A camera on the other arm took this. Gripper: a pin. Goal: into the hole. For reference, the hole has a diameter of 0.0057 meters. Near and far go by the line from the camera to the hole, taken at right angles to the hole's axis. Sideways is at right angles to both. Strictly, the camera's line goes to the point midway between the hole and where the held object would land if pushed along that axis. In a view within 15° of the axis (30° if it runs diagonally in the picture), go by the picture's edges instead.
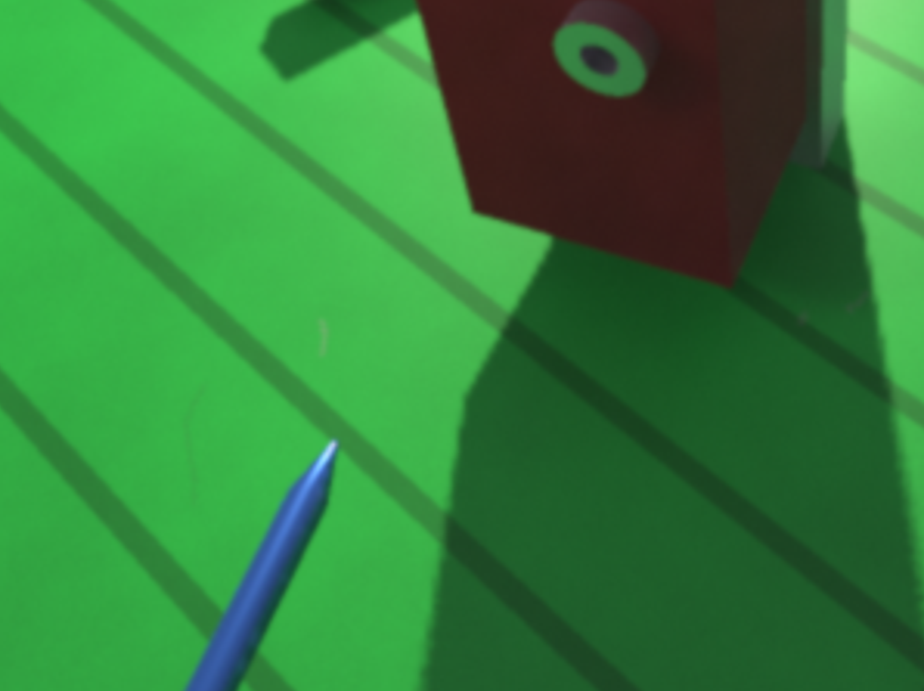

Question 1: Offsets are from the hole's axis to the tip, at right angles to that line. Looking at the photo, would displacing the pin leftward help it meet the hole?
No
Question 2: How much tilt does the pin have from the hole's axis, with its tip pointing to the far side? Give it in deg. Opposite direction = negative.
6.8
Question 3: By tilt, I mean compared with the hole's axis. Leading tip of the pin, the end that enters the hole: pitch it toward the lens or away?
Toward the lens
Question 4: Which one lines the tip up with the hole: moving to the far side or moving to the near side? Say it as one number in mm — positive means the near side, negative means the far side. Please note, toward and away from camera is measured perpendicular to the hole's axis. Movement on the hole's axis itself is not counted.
6
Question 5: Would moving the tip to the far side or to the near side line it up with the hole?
Near side
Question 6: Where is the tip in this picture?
(335, 443)
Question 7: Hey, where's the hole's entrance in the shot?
(599, 60)
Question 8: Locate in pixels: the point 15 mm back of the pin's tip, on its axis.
(267, 578)
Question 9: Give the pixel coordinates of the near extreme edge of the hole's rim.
(606, 49)
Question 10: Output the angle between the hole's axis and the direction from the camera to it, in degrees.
53.1
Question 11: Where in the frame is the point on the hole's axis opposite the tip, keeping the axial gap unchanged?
(370, 439)
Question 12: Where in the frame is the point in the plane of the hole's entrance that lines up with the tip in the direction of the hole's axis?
(566, 71)
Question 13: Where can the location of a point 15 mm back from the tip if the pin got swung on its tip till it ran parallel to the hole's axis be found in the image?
(251, 577)
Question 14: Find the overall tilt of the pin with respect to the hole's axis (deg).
8.5
